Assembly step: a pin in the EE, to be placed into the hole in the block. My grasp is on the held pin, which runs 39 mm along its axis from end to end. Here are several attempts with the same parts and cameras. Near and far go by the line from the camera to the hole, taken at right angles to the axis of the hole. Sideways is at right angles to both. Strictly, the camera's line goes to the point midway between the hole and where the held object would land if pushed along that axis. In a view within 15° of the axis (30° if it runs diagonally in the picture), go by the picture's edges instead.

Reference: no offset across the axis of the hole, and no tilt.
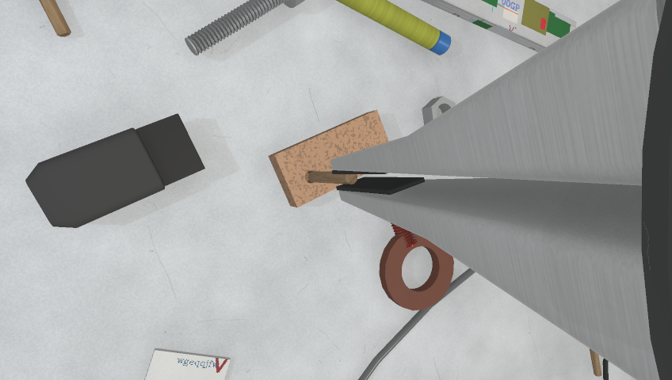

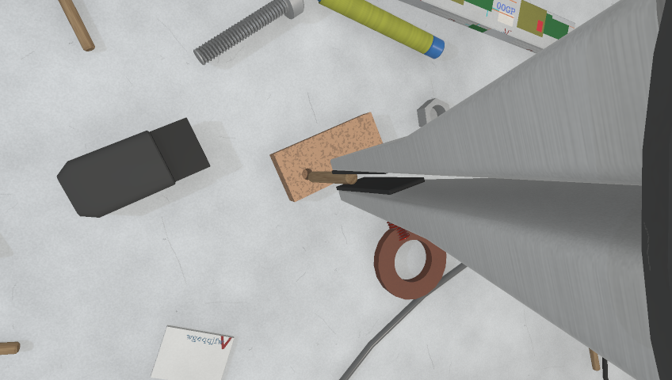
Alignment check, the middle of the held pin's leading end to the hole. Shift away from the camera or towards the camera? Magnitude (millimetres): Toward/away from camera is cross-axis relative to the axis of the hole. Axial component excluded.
away, 3.1 mm

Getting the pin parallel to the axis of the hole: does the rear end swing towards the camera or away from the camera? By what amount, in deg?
towards, 4°

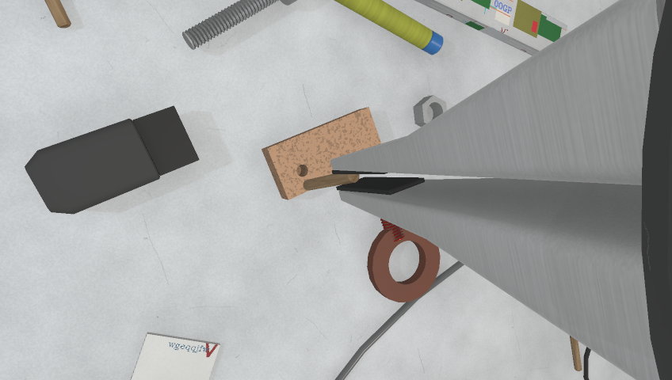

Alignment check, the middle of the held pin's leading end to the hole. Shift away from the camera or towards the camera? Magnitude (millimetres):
away, 0.6 mm

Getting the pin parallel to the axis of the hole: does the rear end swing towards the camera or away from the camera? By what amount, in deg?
towards, 4°

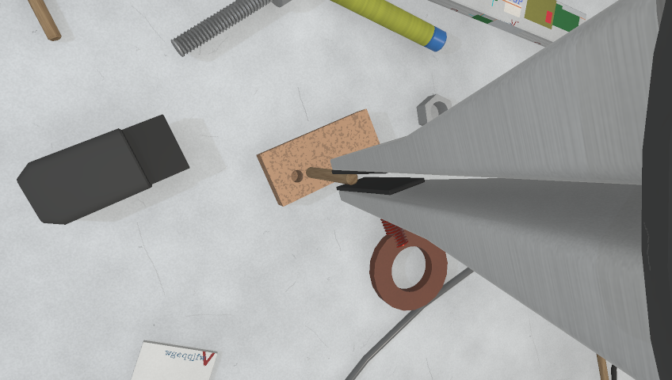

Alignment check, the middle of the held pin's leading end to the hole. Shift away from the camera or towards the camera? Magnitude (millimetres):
towards, 4.4 mm

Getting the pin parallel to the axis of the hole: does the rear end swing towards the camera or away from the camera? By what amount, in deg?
towards, 6°

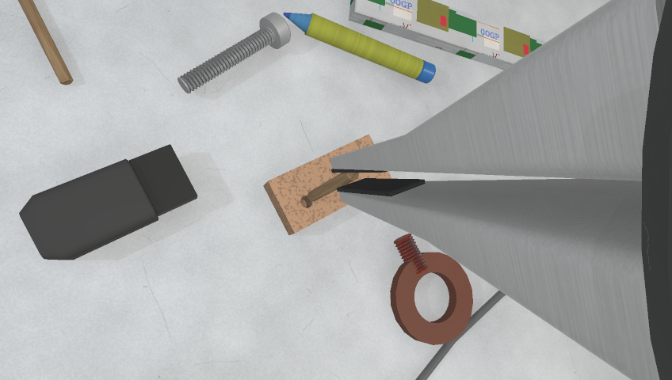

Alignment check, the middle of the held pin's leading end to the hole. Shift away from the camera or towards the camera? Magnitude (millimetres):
towards, 2.8 mm

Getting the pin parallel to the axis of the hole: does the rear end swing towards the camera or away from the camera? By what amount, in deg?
towards, 5°

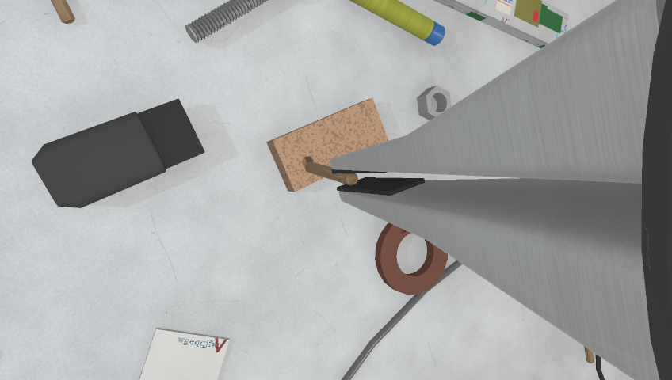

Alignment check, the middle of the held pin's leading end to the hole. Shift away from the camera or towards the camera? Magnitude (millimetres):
away, 2.5 mm

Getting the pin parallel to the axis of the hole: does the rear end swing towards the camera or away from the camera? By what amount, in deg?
towards, 2°

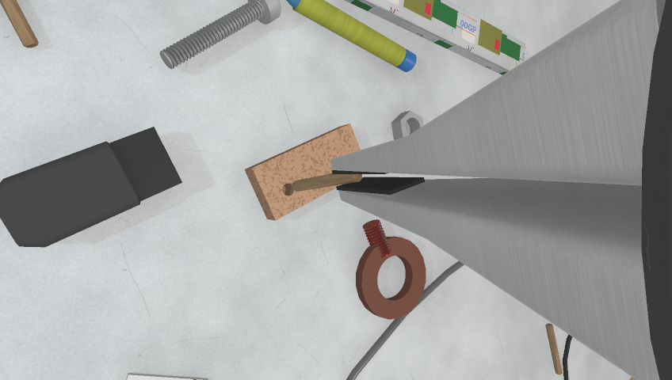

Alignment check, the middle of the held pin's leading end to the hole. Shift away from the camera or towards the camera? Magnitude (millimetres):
away, 0.5 mm

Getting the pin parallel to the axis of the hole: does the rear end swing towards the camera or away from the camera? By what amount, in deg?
towards, 10°

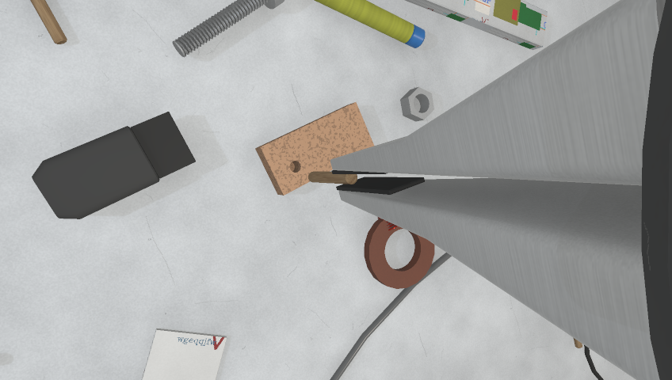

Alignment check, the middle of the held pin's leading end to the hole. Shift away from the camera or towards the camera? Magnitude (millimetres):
towards, 1.9 mm

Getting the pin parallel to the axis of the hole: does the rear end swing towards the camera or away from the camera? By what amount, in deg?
0°
